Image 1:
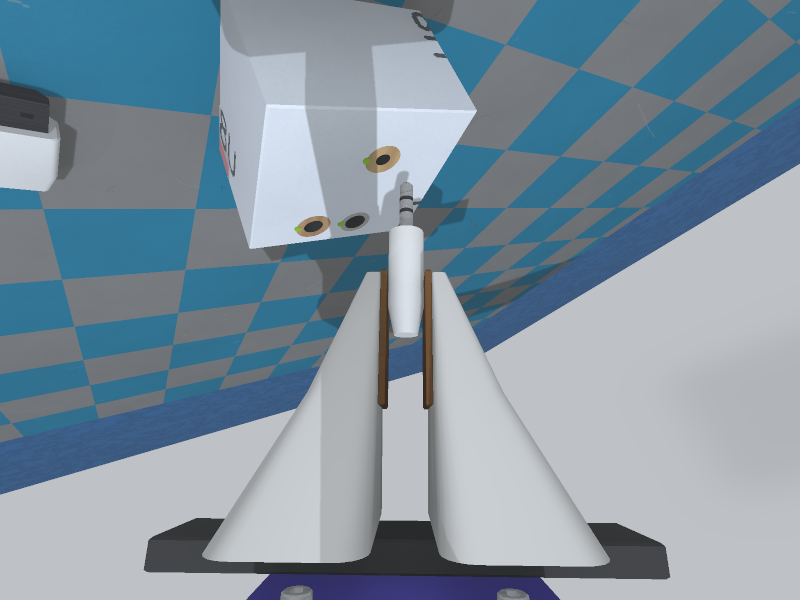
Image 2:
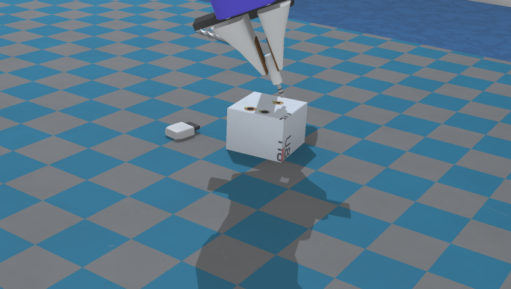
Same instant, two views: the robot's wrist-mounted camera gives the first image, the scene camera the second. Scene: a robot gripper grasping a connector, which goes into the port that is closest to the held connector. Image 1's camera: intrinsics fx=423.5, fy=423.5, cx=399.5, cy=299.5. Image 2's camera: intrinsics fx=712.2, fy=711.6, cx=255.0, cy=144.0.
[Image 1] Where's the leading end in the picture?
(406, 184)
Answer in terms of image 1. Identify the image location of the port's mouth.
(383, 159)
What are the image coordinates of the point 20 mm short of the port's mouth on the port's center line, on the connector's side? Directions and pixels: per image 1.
(411, 222)
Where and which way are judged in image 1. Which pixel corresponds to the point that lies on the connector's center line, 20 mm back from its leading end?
(406, 255)
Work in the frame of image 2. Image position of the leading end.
(282, 97)
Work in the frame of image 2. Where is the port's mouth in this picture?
(278, 102)
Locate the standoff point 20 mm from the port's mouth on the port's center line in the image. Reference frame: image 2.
(279, 81)
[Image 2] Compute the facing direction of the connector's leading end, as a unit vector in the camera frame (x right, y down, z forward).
[0.33, 0.86, 0.39]
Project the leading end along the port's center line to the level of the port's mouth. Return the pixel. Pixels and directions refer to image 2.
(282, 104)
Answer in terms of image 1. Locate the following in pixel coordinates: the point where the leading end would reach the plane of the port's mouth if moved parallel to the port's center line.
(397, 164)
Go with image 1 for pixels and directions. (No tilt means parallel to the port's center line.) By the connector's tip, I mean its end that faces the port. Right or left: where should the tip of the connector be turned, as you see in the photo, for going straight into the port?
left
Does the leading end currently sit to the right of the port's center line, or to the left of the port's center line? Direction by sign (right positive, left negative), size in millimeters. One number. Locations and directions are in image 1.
2.8
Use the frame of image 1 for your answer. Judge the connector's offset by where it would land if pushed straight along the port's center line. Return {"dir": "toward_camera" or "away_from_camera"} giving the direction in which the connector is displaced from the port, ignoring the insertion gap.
{"dir": "away_from_camera"}
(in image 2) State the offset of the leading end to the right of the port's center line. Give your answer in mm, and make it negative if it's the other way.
3.8
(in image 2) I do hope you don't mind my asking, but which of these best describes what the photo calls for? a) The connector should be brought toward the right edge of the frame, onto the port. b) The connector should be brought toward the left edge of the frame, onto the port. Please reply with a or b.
b
